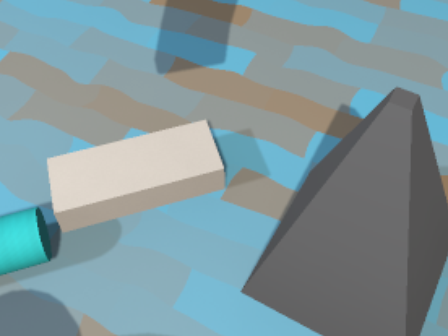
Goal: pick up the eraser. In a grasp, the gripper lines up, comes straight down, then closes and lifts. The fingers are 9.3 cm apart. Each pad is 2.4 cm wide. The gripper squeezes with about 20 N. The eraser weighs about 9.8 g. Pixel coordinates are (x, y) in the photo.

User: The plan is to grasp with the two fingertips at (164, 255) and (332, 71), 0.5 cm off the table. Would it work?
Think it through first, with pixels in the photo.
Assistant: Way in: clear.
The fingers overlap it by 0.6 cm from their tips.
They only catch its edge, so the first finger pushes it aside.
Answer: No.
